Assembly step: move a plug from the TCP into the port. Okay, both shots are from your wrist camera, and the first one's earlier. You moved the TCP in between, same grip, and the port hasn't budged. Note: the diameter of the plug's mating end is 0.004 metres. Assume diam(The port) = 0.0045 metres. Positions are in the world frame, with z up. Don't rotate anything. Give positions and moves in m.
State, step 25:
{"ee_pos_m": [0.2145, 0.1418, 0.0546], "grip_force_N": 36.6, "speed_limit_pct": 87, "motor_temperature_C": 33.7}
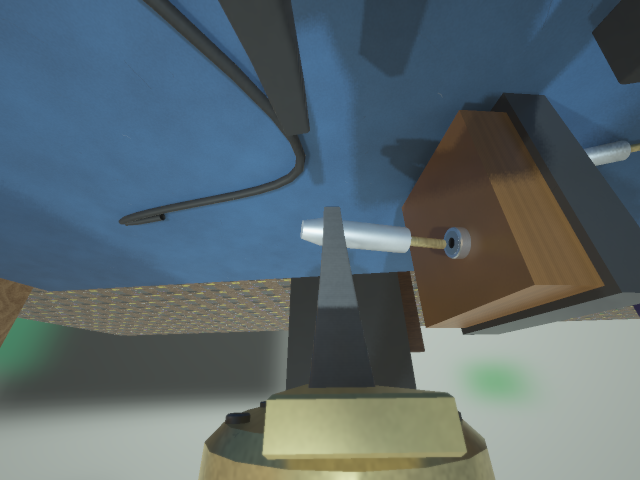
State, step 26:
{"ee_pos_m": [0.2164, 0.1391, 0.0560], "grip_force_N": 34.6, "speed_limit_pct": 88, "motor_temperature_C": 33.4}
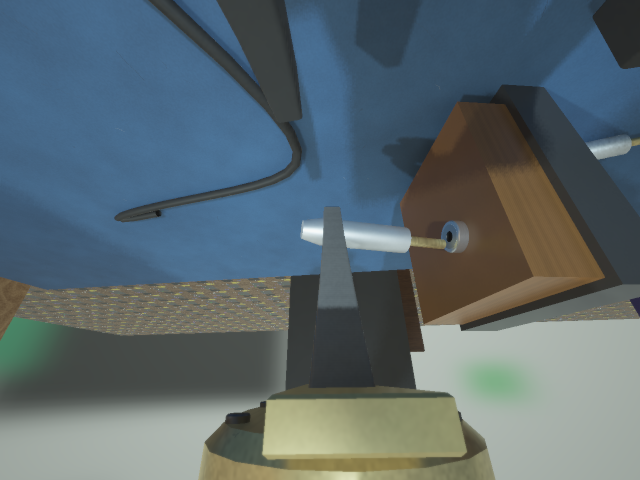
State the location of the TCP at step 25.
[0.2145, 0.1418, 0.0546]
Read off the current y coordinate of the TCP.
0.1391 m
